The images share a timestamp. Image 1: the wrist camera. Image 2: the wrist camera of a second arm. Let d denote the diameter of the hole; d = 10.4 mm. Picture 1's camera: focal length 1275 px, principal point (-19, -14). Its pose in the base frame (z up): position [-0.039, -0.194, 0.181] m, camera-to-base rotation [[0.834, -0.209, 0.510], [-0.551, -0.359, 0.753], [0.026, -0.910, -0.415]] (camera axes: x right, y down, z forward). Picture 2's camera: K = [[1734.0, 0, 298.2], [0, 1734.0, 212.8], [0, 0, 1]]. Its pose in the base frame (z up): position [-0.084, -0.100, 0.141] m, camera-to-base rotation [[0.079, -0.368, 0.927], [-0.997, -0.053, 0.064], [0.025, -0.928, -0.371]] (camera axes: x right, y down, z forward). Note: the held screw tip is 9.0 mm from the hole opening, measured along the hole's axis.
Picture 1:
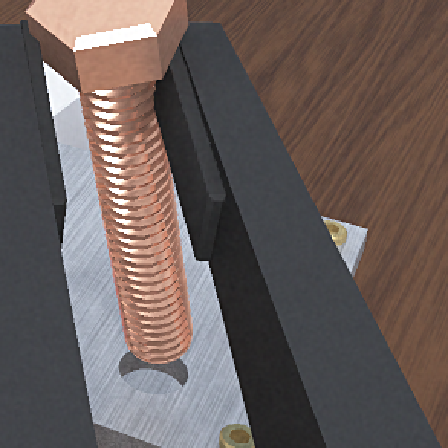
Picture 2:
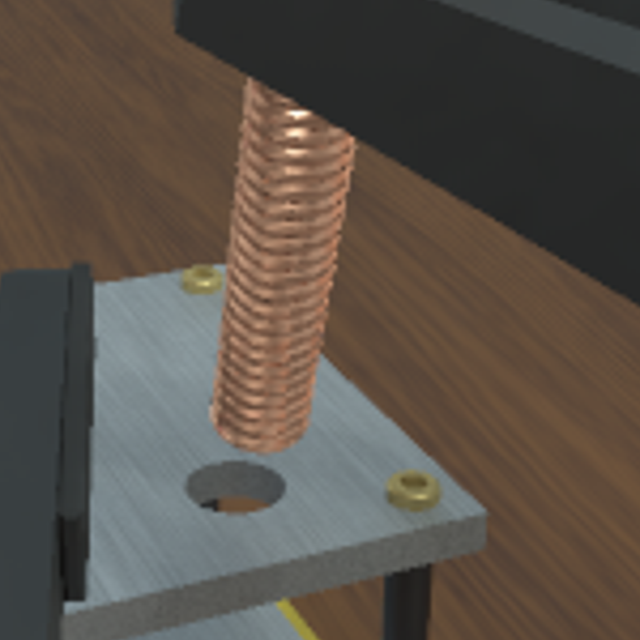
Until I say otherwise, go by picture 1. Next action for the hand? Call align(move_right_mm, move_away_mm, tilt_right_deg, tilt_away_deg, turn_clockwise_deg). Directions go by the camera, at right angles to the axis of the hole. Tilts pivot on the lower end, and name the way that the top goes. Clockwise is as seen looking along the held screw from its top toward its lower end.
align(-0.3, 3.1, 9, 18, 0)
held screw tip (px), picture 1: (159, 336)
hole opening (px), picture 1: (153, 370)
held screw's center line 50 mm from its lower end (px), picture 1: (120, 97)
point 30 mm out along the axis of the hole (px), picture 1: (170, 202)
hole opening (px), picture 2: (235, 486)
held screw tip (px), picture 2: (259, 418)
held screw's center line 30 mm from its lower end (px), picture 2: (291, 187)
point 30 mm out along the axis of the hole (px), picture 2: (239, 212)
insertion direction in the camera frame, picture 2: [-0.03, 0.93, 0.37]
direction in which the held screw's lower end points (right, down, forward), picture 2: [-0.11, 0.75, 0.65]
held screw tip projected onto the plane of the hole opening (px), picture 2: (257, 498)
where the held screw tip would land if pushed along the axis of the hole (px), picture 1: (154, 384)
